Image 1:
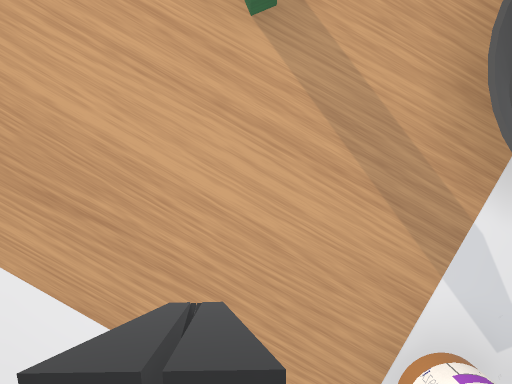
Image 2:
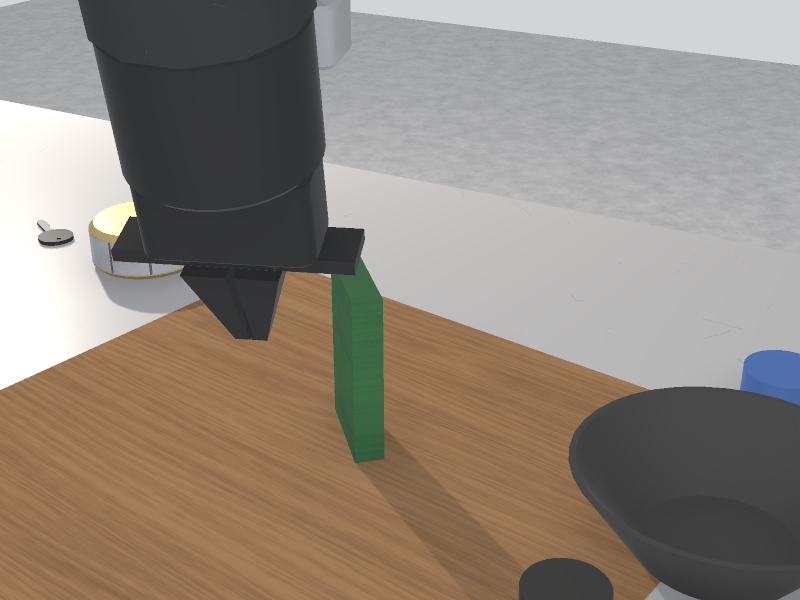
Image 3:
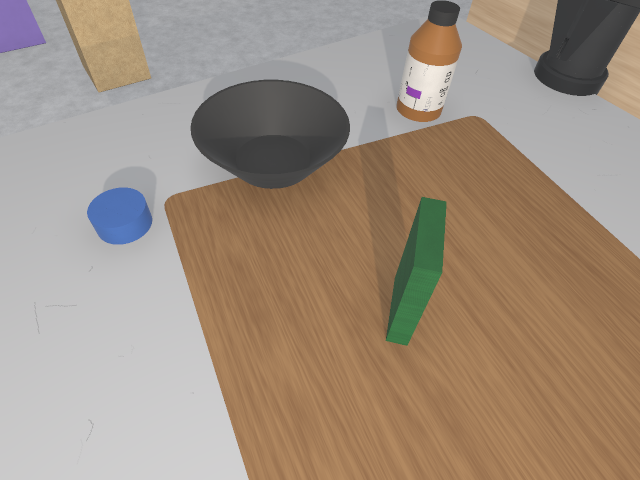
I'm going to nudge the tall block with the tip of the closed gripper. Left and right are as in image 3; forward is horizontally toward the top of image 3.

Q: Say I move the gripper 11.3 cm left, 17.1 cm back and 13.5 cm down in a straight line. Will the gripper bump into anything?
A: Yes
